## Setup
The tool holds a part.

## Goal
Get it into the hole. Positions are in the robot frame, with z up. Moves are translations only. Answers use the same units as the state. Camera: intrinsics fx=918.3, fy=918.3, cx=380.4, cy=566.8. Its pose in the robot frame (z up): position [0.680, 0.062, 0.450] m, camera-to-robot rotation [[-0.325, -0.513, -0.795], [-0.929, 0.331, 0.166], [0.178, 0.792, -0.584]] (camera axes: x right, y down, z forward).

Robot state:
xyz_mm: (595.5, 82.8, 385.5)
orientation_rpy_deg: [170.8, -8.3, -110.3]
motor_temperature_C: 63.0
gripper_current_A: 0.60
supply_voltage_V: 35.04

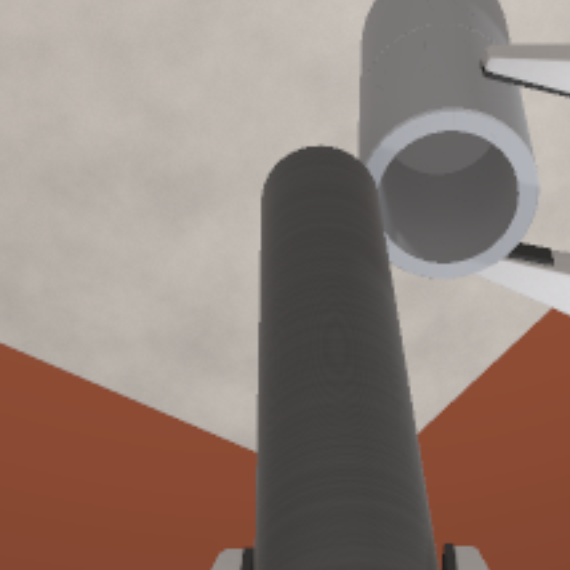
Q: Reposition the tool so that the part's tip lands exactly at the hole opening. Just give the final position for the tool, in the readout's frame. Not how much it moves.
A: (585.7, 61.0, 386.9)

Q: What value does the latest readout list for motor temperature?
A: 63.0 C
